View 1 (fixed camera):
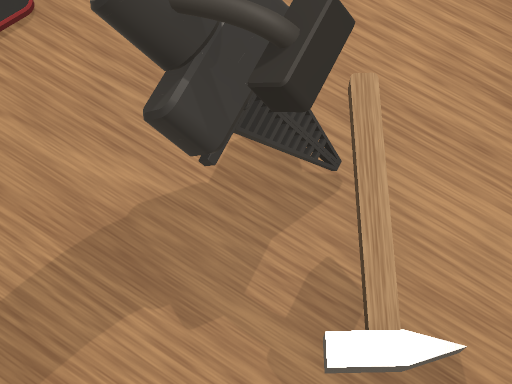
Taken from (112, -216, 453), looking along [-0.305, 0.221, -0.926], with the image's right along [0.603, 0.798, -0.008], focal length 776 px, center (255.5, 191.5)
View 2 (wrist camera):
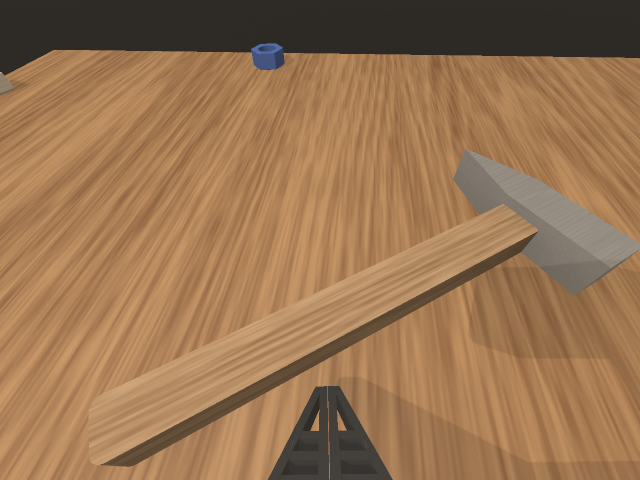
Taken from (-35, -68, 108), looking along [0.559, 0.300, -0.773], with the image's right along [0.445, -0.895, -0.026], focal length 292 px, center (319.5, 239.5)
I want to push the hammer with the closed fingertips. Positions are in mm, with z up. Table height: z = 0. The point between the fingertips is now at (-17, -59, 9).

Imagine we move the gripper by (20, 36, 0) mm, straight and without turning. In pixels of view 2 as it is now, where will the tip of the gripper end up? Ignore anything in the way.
(266, 296)

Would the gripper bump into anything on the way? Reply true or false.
true
